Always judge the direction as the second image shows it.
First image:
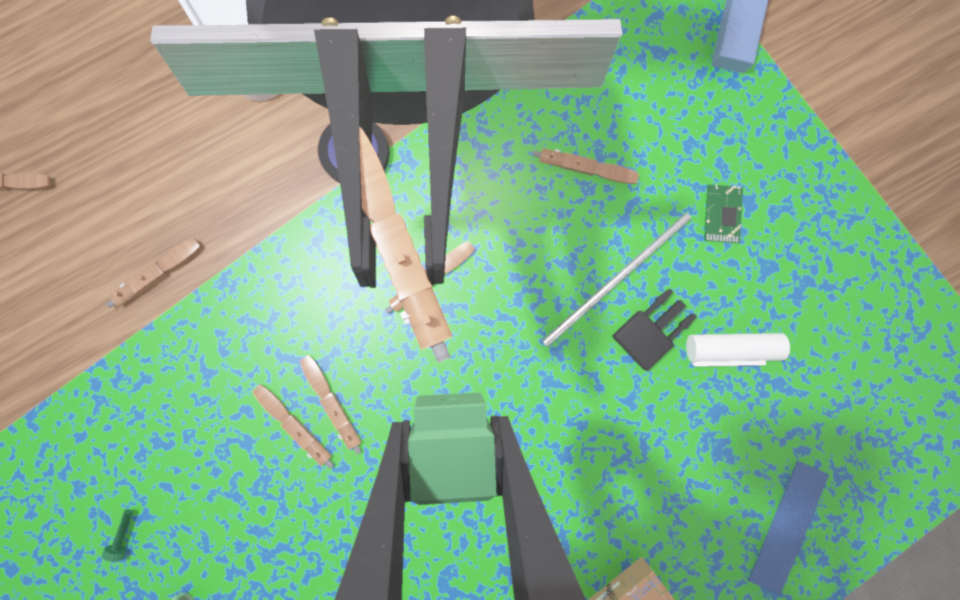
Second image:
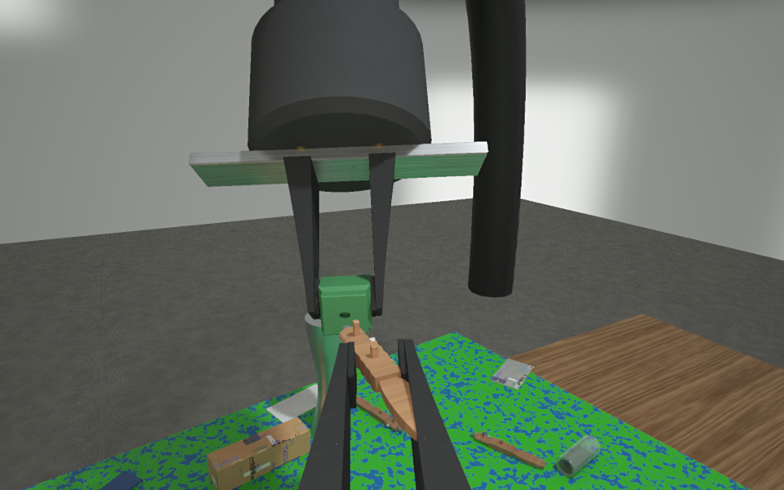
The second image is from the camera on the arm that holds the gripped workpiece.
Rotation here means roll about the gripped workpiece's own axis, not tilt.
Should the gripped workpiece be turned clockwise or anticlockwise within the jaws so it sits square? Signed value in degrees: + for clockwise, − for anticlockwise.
-1
